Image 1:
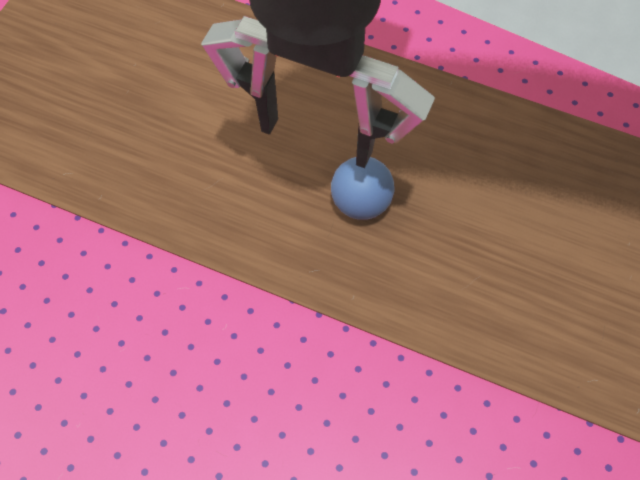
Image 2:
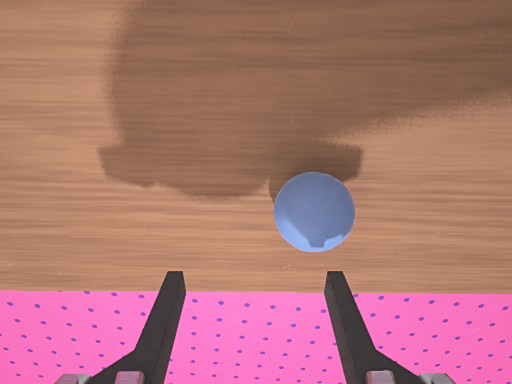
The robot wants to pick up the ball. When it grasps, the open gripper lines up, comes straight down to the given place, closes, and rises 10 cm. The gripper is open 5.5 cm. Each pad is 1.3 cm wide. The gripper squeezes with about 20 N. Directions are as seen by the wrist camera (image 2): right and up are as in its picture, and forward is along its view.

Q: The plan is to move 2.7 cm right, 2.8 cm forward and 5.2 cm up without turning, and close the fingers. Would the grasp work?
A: No

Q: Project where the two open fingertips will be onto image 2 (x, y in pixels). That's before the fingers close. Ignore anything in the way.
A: (254, 158) and (367, 158)

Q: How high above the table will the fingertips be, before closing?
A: 1.2 cm

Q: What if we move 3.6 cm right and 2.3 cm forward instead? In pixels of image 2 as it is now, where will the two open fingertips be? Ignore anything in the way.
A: (274, 268) and (391, 267)

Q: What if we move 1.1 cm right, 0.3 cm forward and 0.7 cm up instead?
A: (213, 262) and (350, 262)

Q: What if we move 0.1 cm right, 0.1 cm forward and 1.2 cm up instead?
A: (187, 252) and (326, 252)
